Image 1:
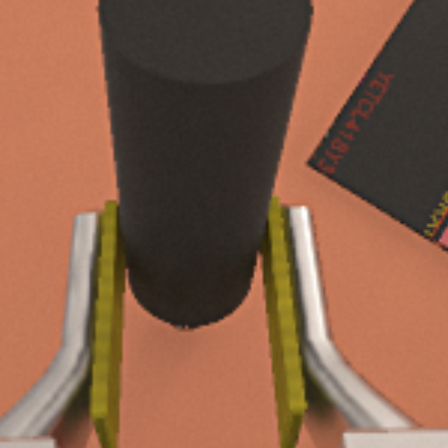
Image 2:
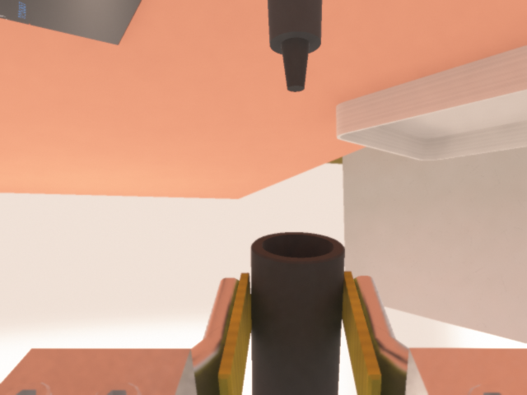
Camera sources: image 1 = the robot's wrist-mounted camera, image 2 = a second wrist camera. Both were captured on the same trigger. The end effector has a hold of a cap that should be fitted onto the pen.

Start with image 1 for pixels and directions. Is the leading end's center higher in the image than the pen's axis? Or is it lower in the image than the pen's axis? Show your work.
Leading end at (189, 269), pen at (187, 259)
Gap along the axis ≈ 30.7 mm
Pushed straight on, it lands at (188, 298)
Its miss has a component of 38.8 px down in the image
Scale that way ≈ 5.74 px/mm
Offset = 38.8 / 5.74 = 6.8 mm
Answer: Lower

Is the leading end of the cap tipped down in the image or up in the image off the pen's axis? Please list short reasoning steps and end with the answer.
Leading end at (189, 269)
30 mm back along its center line: (198, 118)
If it were straight, that would be at (192, 212)
The difference has a component of 99.3 px up in the image
At about 10.65 px/mm, that's 99.3 / 10.65 = 9.3 mm
Its tail end leans asin(9.3 / 30) = 18° that way, so its leading end points down in the image
Answer: Down

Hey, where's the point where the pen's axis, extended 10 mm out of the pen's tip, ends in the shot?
(187, 248)

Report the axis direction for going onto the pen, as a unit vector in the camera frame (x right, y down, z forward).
[0.01, 0.23, 0.97]

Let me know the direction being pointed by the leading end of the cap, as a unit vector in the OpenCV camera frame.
[-0.01, 0.52, 0.86]

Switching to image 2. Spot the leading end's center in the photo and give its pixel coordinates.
(297, 245)

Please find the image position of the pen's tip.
(295, 88)

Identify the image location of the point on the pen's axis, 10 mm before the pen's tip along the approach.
(296, 138)

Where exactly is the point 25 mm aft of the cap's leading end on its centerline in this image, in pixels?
(294, 372)

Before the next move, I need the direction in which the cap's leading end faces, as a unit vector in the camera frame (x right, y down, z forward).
[0.00, -0.98, -0.21]

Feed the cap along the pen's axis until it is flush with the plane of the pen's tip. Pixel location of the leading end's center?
(295, 75)
